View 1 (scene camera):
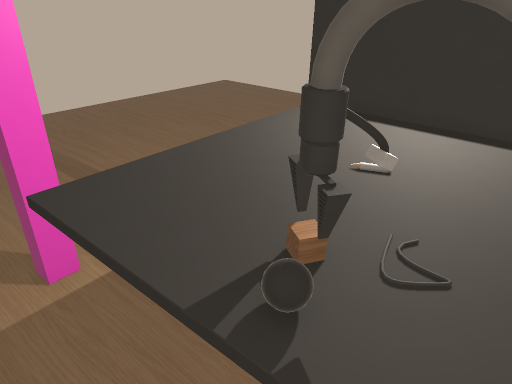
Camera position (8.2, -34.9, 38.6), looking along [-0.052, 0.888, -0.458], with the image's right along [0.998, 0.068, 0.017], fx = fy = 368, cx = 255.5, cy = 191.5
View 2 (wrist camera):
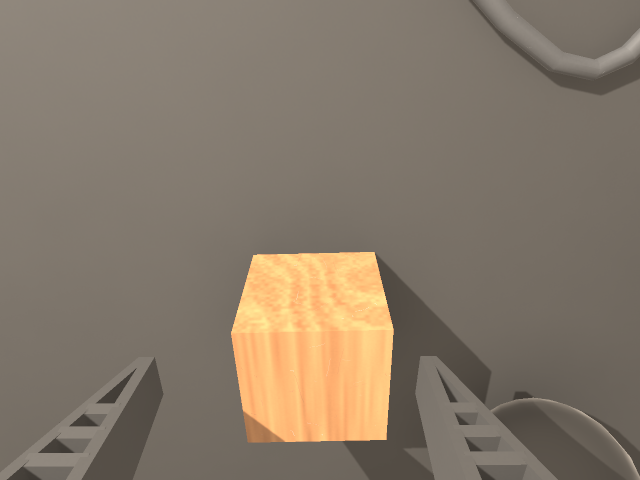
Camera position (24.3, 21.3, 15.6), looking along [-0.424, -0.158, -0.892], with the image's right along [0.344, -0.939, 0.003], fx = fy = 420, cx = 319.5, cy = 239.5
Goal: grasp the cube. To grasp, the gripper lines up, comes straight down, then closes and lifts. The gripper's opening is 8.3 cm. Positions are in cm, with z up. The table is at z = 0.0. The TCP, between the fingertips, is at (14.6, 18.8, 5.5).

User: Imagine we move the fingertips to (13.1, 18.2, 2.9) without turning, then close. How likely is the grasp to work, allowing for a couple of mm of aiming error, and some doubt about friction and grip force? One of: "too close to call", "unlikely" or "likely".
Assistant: likely

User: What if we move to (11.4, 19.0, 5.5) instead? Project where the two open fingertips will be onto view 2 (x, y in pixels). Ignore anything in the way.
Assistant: (136, 437) and (372, 436)

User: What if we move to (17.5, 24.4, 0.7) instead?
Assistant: (67, 187) and (289, 186)

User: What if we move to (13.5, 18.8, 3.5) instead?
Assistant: (172, 356) and (394, 355)
